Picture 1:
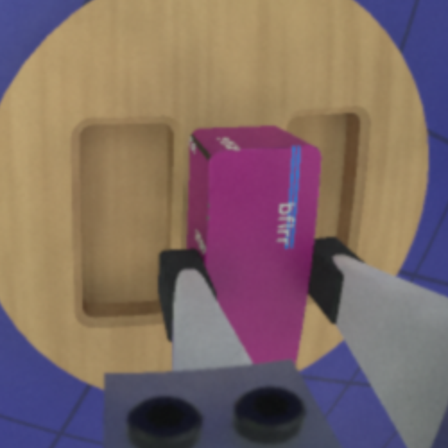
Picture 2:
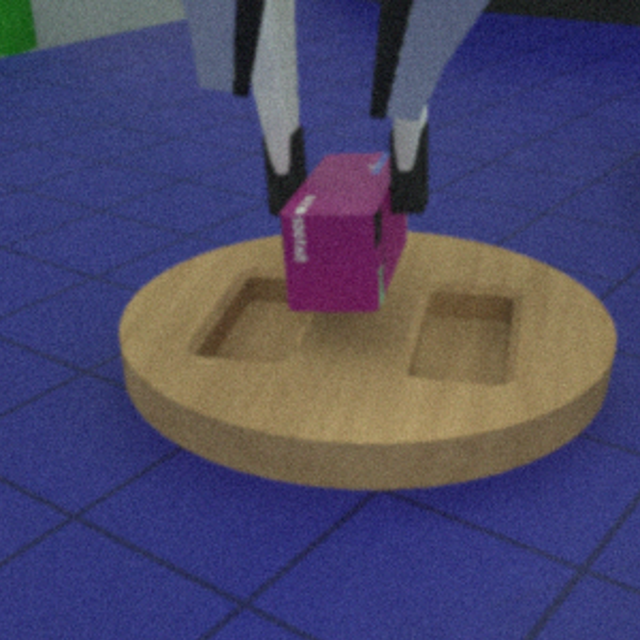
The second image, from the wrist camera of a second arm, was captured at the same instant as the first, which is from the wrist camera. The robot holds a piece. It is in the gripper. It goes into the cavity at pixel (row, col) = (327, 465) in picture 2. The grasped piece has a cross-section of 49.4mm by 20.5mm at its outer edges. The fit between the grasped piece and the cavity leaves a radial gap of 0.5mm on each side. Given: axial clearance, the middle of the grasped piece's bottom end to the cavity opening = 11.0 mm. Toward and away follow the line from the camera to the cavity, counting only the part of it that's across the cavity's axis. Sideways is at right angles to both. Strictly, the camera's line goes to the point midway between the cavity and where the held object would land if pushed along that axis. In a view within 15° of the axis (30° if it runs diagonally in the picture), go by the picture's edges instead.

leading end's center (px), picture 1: [232, 236]
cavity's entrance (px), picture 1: [321, 213]
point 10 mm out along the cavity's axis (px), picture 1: [340, 226]
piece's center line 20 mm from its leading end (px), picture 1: [257, 275]
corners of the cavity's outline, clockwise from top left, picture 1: [290, 118], [365, 113], [344, 291], [274, 304]
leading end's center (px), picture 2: [352, 272]
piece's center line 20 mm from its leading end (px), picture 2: [348, 186]
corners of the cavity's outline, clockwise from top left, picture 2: [431, 283], [515, 289], [505, 382], [405, 372]
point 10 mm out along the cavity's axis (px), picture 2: [469, 288]
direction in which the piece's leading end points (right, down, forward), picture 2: [0.09, 0.82, 0.56]
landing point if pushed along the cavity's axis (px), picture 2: [350, 315]
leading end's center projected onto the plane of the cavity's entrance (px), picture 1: [218, 218]
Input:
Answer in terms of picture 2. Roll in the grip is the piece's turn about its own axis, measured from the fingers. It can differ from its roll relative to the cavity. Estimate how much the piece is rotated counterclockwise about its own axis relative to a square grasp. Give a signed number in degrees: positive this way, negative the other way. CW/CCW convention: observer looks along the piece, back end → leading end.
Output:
0
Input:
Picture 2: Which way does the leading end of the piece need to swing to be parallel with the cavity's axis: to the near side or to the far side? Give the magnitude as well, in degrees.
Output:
far side, 2°
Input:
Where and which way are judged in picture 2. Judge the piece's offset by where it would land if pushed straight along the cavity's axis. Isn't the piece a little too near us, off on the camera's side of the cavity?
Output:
No
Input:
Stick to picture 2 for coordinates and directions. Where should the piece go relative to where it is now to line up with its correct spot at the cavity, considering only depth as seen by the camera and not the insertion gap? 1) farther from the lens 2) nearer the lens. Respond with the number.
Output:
2
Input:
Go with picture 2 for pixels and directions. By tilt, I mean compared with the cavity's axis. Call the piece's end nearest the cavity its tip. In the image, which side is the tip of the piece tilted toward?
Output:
Right
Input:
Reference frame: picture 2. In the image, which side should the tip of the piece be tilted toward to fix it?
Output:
Left
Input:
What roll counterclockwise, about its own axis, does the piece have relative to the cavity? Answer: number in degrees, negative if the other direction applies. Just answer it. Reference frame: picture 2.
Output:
0
